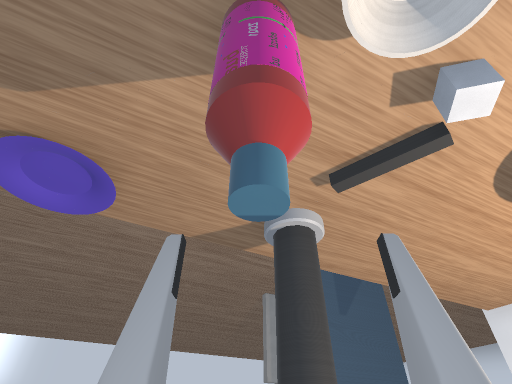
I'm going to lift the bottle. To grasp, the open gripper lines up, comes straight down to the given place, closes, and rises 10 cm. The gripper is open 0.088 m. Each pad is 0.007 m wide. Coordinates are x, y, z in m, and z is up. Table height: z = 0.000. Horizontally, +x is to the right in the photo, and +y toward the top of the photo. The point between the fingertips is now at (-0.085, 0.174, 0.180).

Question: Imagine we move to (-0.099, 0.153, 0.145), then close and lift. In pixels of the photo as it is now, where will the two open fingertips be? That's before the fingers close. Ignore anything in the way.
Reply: (177, 203) and (328, 202)

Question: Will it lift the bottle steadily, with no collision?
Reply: No
